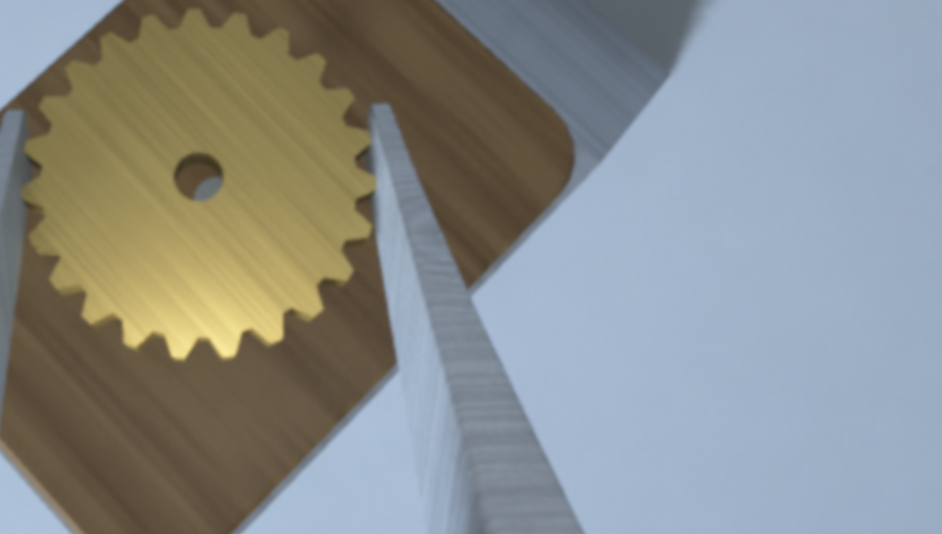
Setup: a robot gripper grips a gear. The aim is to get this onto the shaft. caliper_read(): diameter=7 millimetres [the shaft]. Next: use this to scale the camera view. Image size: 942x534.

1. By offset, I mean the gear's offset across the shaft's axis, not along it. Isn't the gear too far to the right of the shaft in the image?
No

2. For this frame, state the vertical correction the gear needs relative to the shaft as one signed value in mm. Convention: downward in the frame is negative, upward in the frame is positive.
-1.4 mm

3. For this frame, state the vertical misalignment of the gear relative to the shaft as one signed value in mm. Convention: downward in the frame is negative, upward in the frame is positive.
+1.4 mm
